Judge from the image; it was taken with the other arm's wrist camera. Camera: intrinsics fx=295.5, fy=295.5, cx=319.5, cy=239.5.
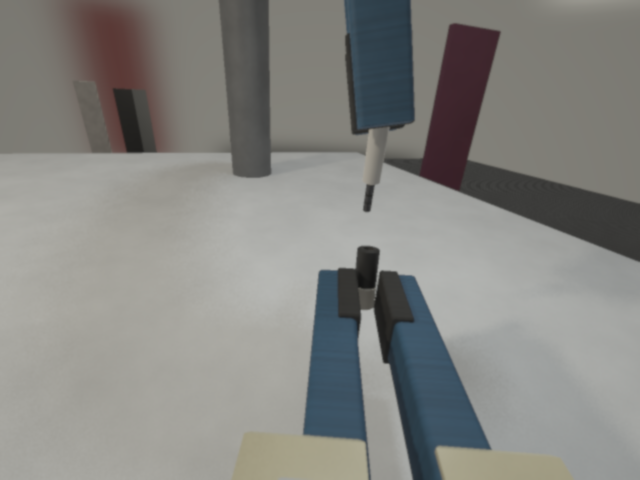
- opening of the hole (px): [368, 248]
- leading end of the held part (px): [366, 211]
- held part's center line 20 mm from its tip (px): [373, 166]
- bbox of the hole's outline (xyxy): [363, 246, 374, 250]
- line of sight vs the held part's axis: 59.7°
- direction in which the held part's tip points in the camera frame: [-0.04, 0.80, 0.60]
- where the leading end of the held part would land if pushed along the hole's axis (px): [364, 235]
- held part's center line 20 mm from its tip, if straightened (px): [371, 162]
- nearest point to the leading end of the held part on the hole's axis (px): [371, 220]
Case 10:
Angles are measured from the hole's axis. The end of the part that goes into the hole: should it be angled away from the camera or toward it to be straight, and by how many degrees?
Toward the camera, 20.4°
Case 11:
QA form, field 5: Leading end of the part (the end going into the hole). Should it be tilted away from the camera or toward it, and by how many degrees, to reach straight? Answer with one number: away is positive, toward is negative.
-20.4°
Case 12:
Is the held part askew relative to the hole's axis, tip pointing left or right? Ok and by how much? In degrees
3.0° left
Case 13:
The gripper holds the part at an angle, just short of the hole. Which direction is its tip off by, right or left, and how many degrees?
Left, 3.0 degrees
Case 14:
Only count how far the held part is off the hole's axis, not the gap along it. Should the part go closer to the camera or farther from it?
Closer
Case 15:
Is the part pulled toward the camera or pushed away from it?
pushed
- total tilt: 20.6°
